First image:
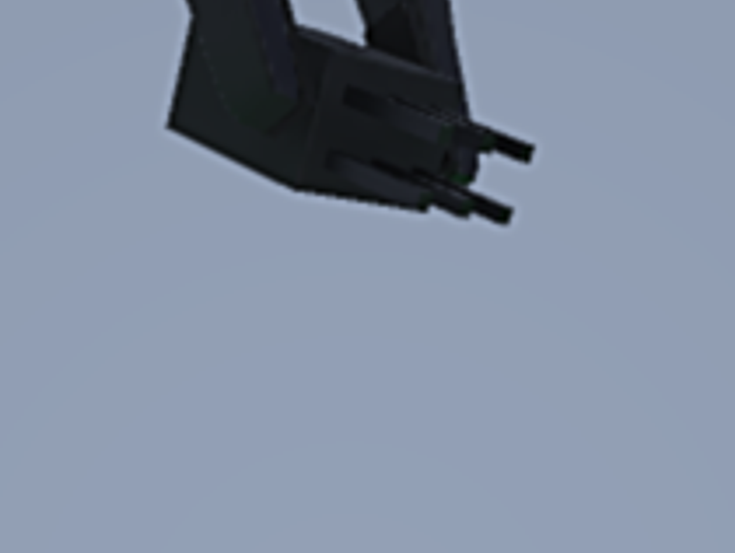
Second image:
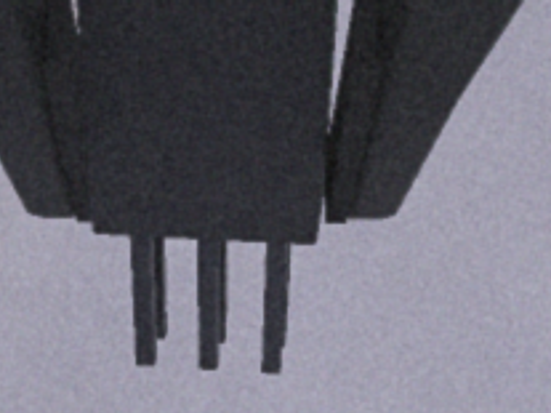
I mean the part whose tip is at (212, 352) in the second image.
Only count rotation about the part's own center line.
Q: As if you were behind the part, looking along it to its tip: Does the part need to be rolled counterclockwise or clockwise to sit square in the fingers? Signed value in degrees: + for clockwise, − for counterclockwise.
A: -7
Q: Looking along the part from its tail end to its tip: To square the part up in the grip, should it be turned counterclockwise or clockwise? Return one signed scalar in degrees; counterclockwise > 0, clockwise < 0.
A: 7
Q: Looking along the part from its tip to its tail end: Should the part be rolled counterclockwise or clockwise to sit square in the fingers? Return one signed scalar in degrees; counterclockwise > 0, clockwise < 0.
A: -7
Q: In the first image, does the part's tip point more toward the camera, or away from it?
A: toward
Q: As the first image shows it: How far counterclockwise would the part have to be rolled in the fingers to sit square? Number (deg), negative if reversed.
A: -7
